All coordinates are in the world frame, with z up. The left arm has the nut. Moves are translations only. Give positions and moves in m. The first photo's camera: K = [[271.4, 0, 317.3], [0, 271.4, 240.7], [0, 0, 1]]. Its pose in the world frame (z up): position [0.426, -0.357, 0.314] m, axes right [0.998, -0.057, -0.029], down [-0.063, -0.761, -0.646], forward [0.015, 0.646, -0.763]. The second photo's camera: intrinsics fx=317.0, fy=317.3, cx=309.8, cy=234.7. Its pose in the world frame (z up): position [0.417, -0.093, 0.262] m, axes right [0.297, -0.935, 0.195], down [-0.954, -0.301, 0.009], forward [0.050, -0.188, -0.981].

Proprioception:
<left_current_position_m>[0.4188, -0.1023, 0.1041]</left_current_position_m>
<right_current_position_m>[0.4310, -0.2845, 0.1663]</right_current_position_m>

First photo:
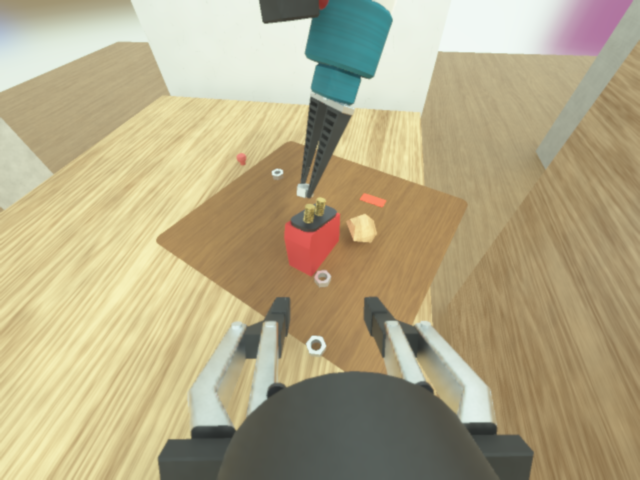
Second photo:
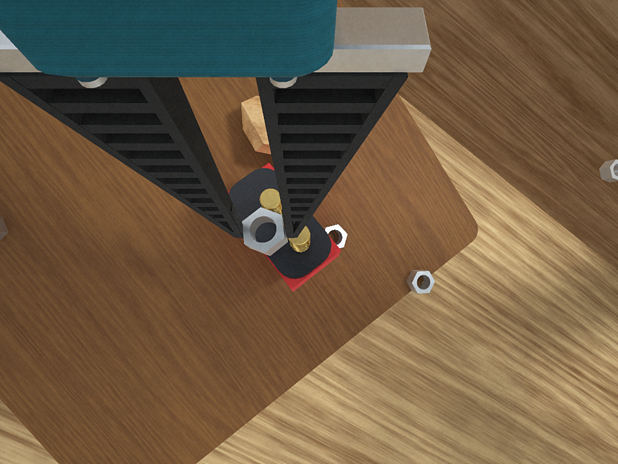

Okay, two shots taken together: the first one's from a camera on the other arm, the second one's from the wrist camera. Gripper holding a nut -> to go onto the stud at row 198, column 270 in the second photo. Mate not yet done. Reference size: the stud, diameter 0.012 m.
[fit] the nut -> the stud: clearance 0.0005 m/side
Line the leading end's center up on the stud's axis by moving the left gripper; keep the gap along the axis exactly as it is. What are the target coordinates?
[0.4395, -0.0965, 0.0985]
